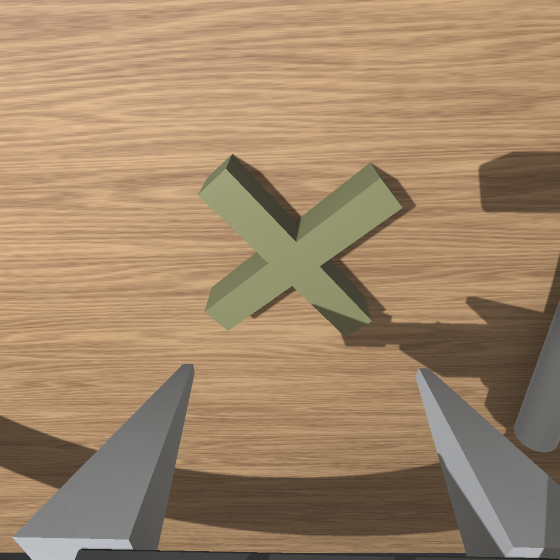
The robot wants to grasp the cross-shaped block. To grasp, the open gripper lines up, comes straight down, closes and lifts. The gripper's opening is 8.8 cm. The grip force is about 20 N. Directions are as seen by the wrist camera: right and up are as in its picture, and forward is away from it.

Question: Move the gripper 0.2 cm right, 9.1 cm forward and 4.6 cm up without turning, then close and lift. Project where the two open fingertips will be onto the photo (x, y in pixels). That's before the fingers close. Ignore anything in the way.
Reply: (229, 263) and (366, 265)

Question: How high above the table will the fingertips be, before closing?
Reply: 1.7 cm

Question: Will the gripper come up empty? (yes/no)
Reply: no
